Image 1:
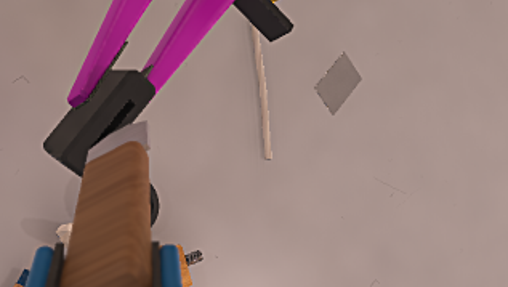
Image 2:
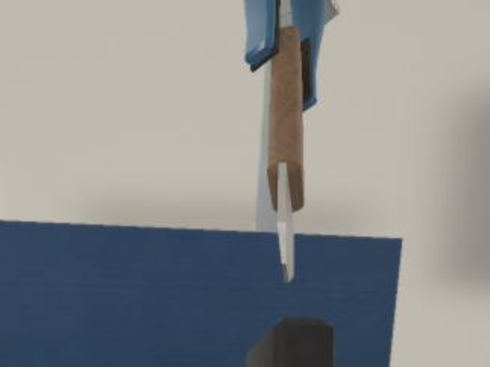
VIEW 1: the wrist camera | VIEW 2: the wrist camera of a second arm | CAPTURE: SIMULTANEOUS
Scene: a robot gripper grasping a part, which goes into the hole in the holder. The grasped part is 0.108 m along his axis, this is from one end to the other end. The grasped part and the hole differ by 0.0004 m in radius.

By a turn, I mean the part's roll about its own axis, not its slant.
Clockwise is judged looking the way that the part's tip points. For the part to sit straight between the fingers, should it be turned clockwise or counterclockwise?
Clockwise
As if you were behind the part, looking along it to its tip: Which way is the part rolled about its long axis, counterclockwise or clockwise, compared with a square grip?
Counterclockwise
